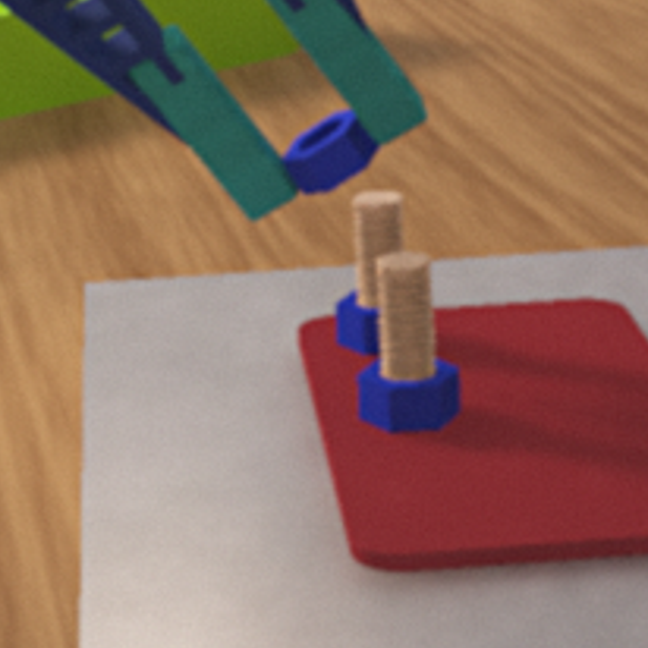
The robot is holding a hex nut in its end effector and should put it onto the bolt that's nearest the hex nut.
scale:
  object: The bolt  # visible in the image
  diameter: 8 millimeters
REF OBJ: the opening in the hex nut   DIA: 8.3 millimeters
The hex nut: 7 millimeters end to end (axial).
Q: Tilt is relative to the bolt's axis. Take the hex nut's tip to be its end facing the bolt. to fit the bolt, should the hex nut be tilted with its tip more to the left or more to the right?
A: left

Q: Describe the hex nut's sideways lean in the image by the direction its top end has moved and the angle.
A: Left, 30°

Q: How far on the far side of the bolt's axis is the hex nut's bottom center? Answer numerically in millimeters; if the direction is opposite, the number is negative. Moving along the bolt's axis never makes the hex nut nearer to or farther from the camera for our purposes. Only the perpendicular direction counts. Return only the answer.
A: -2.5

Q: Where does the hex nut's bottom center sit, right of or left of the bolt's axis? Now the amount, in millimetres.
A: left, 5.1 mm

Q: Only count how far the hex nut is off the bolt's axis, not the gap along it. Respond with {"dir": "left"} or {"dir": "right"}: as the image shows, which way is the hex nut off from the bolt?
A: {"dir": "left"}

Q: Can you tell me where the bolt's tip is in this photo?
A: (377, 197)

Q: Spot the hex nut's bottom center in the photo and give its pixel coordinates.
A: (343, 170)

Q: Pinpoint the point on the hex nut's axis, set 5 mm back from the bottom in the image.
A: (326, 144)

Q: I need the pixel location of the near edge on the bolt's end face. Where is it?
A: (378, 204)

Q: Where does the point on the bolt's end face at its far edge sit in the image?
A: (377, 191)

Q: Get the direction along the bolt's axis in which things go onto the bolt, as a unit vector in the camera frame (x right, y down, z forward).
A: [0.04, 0.99, 0.12]

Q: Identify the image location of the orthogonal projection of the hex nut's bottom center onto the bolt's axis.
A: (376, 164)

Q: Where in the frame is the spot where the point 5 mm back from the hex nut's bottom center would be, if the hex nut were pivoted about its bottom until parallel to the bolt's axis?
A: (342, 138)

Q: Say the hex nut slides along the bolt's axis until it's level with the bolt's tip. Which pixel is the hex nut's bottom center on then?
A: (345, 203)
